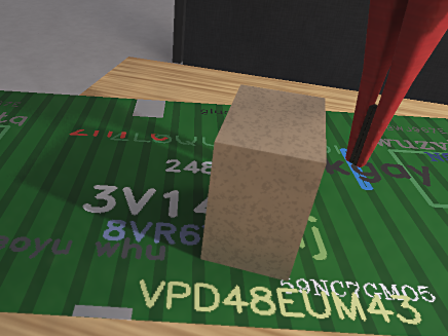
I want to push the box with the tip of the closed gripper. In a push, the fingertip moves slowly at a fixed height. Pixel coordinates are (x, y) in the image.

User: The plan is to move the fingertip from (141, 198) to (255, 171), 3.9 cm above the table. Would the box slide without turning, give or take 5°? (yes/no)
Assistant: no
